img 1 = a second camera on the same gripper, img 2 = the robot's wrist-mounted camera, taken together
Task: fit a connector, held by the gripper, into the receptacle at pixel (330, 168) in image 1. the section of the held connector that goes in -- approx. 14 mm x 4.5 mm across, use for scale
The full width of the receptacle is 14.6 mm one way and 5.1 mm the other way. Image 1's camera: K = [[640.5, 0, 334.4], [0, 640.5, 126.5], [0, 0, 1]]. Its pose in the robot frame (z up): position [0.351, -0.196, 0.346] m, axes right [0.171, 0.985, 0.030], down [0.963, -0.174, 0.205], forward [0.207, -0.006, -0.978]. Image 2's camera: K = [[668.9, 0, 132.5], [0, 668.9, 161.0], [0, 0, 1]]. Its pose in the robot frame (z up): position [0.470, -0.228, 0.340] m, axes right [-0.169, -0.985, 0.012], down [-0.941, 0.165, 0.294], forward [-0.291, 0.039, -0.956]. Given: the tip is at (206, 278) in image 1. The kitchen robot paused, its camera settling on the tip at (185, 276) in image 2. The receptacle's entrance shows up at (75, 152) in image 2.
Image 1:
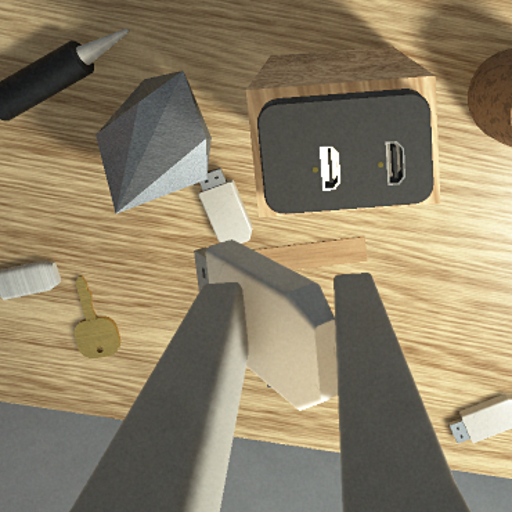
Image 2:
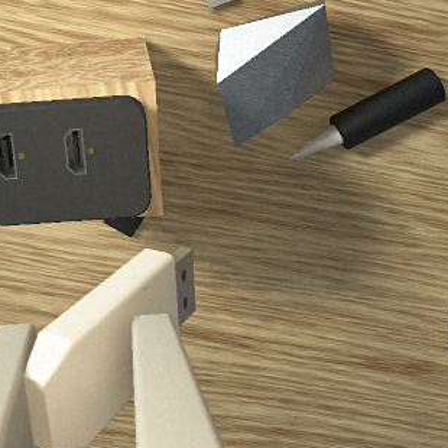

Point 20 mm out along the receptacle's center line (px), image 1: (331, 184)
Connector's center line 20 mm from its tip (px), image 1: (250, 307)
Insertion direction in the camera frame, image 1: [-0.03, -0.21, 0.98]
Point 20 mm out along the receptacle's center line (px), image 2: (70, 170)
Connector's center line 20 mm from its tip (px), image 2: (131, 327)
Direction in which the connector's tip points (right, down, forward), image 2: [0.54, -0.32, 0.78]
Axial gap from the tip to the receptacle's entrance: 89.2 mm
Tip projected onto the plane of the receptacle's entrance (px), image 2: (161, 153)
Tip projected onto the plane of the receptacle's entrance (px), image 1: (248, 167)

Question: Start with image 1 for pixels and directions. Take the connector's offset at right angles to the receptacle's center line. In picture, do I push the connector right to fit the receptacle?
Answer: Yes

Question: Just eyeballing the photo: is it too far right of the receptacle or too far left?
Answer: It's too far left.

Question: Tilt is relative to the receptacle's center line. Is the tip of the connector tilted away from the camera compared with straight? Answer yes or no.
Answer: yes

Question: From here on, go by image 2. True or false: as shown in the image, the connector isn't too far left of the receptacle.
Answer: True

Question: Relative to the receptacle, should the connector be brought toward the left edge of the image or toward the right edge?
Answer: It should be brought toward the left edge.
